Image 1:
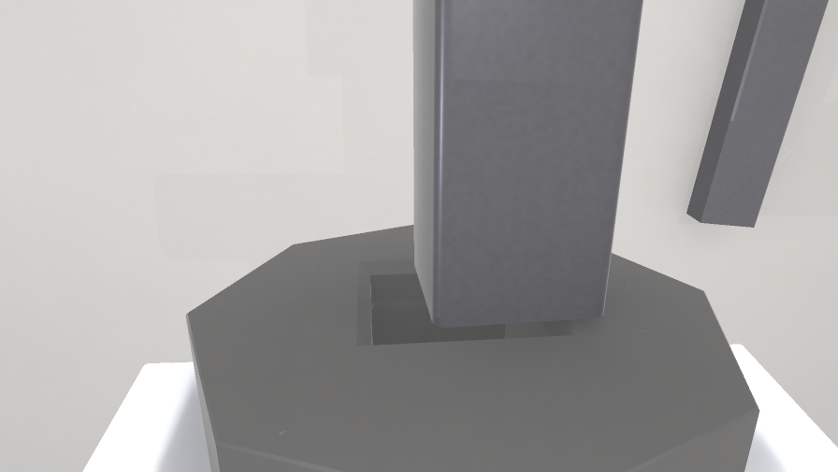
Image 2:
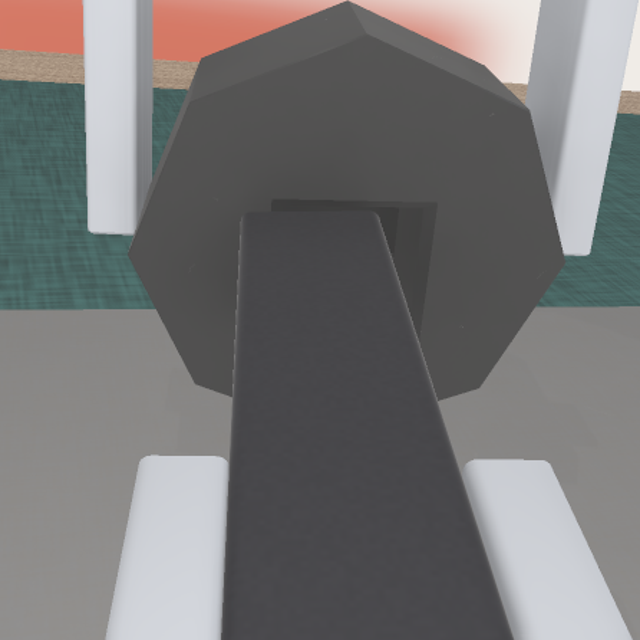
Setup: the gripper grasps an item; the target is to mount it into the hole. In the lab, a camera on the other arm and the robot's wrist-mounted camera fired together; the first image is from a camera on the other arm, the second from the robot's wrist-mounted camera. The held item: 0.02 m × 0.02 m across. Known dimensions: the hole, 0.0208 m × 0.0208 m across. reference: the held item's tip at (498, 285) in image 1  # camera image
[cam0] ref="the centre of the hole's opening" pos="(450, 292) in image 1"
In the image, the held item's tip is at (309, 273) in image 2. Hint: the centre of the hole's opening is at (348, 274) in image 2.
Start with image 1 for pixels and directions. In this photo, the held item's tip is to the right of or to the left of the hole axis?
right

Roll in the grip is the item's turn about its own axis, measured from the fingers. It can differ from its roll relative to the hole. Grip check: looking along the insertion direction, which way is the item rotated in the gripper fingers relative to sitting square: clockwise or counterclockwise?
Counterclockwise

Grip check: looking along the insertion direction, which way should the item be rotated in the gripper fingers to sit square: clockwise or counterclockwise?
Clockwise

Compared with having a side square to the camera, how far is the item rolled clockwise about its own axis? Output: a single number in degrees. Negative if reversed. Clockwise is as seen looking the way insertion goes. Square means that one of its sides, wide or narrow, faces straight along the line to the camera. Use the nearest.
-17

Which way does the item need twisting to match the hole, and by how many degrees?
Clockwise, 2°

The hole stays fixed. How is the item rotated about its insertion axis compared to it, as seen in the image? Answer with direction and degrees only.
counterclockwise 2 degrees
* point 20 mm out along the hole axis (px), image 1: (453, 138)
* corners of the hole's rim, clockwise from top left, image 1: (369, 265), (509, 260), (555, 328), (370, 337)
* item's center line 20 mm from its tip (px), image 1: (507, 128)
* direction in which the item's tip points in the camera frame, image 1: [0.00, 0.94, 0.33]
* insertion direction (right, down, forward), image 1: [0.00, 0.94, 0.33]
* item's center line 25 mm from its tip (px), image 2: (320, 368)
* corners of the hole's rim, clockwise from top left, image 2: (282, 209), (425, 212), (410, 334), (277, 332)
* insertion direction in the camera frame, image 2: [-0.02, -0.47, 0.88]
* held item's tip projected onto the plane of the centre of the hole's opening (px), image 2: (308, 269)
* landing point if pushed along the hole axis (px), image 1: (498, 293)
